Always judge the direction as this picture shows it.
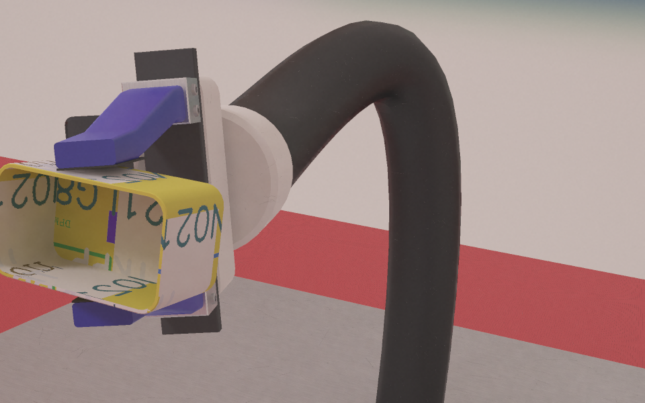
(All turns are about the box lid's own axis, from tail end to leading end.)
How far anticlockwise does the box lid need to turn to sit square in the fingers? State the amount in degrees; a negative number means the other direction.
11

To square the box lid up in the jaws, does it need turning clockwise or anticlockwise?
Anticlockwise
